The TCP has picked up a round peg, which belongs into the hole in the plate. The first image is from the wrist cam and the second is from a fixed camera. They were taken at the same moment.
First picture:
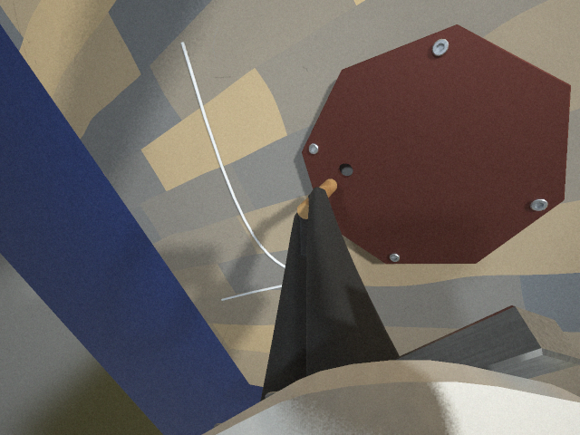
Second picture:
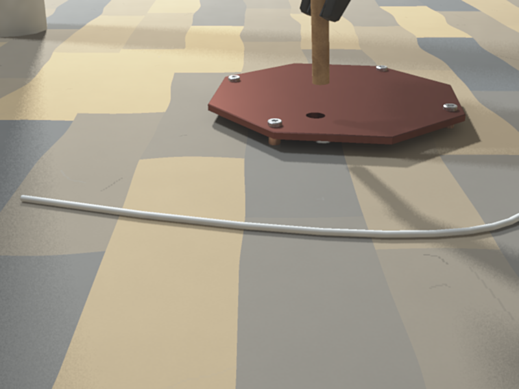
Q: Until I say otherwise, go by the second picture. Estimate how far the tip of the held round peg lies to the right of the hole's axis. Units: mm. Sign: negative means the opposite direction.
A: 2
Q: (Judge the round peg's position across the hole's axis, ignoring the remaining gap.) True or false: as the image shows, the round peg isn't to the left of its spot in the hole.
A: True
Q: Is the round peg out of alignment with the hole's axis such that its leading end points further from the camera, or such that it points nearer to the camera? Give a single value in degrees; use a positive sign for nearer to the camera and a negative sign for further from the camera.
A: 0
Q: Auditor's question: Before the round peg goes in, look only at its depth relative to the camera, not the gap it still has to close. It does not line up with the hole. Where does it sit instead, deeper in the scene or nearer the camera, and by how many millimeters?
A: Nearer the camera, 4 mm
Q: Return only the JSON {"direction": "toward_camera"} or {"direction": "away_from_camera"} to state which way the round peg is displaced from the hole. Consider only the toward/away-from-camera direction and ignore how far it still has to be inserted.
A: {"direction": "toward_camera"}
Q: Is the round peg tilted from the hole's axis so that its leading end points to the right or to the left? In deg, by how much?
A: right, 3 deg
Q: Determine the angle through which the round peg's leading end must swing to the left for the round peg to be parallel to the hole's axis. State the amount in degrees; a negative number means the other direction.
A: 3
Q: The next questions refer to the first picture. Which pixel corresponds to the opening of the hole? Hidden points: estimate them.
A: x=345, y=170
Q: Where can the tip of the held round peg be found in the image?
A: x=330, y=185
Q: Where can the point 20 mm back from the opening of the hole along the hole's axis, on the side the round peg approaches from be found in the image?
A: x=335, y=183
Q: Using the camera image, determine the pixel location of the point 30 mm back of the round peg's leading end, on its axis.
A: x=308, y=207
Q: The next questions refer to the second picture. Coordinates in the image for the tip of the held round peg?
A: x=321, y=82
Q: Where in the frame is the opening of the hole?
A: x=315, y=115
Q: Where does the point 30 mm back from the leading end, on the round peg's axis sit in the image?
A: x=320, y=9
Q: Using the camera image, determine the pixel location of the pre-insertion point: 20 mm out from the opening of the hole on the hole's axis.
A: x=317, y=70
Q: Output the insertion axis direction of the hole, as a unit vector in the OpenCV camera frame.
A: [0.00, 0.91, 0.42]
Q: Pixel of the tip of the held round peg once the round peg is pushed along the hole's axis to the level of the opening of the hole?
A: x=319, y=118
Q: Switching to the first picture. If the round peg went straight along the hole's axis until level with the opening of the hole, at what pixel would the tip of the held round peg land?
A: x=338, y=175
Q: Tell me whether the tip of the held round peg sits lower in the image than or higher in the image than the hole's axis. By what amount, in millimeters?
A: lower, 3 mm
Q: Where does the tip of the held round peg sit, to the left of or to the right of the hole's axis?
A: left
